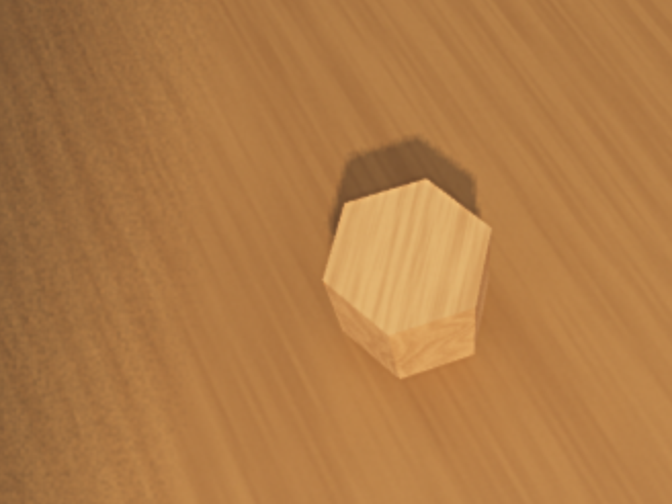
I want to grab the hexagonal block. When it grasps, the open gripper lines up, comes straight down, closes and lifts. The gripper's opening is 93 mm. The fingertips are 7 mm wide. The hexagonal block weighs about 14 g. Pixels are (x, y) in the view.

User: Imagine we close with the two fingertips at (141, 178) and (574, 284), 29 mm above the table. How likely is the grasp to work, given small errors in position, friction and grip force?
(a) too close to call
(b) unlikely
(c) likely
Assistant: a
